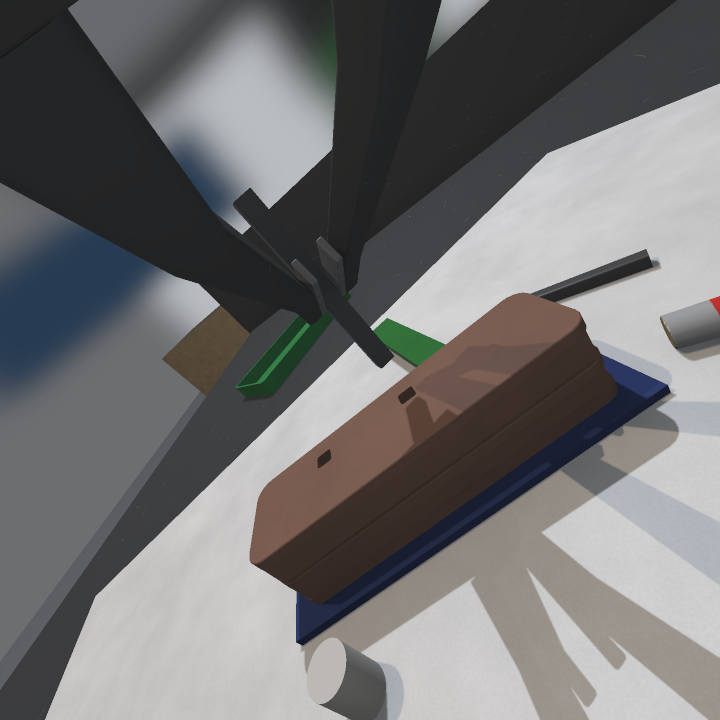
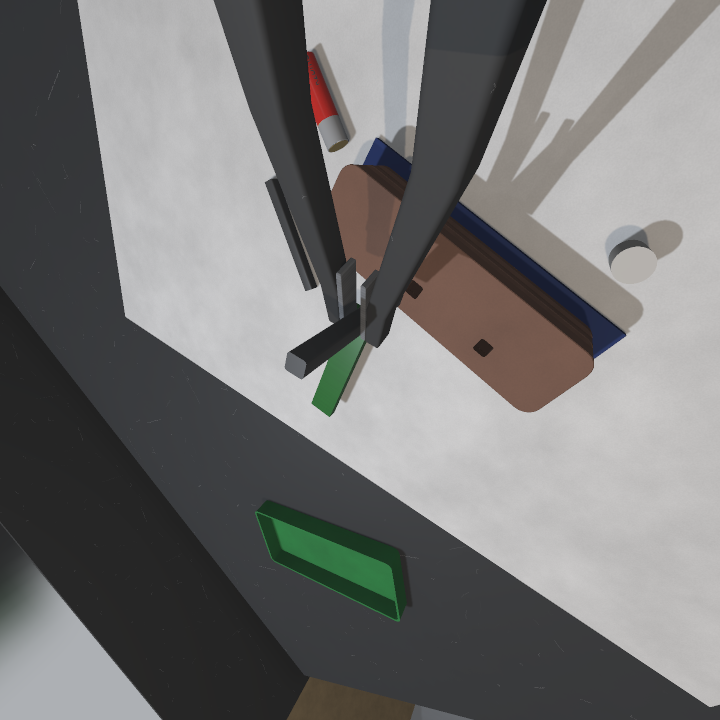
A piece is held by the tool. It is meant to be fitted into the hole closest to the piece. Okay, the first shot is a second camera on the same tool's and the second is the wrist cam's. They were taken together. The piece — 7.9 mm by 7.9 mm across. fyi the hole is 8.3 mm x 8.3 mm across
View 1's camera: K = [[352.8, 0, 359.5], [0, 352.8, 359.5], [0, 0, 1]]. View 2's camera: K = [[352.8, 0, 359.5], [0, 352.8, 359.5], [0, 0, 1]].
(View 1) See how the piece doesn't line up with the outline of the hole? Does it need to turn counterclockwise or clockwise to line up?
clockwise

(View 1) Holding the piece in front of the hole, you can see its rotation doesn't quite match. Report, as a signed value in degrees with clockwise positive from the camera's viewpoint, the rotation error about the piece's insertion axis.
-14 degrees

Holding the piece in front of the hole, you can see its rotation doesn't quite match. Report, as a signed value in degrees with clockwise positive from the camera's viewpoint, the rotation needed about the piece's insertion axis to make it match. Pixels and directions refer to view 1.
+14 degrees

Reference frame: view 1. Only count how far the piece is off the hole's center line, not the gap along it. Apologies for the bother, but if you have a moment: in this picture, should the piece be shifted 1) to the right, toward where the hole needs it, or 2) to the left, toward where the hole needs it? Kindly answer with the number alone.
2
